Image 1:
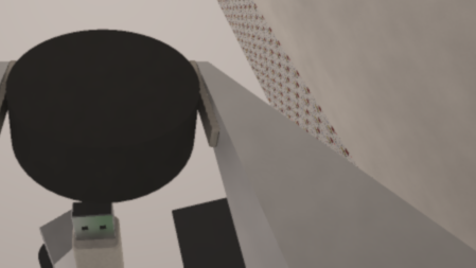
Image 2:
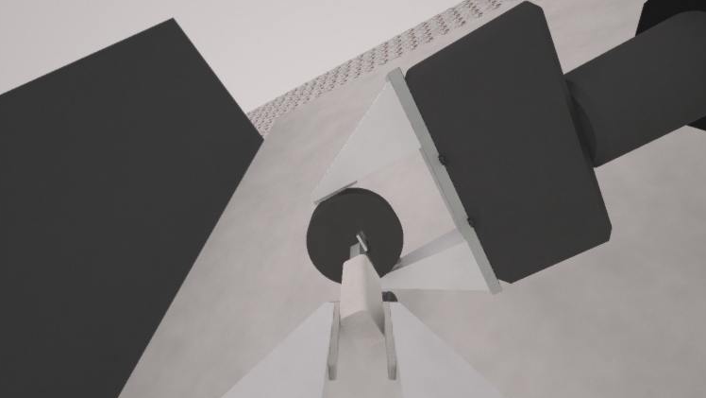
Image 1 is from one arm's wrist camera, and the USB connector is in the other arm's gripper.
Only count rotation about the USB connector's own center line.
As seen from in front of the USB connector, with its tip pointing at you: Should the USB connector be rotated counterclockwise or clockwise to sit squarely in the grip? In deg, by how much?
counterclockwise, 28 degrees

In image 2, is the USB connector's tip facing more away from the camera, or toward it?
away
